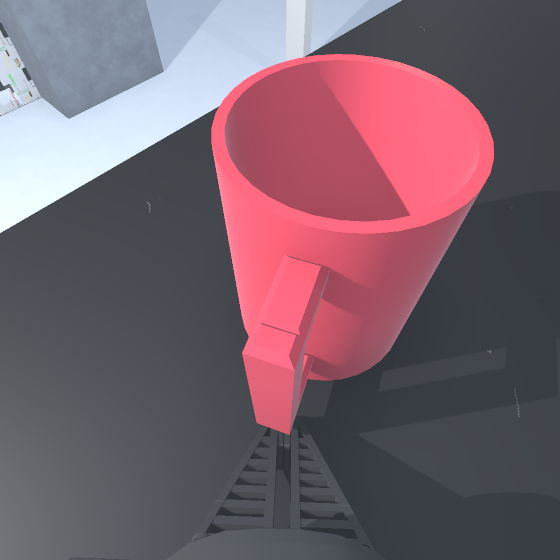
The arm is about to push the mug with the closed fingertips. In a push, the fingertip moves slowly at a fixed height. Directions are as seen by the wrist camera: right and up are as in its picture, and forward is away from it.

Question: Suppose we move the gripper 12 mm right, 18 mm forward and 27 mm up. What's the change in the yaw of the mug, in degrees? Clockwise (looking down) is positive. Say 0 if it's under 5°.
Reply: 0
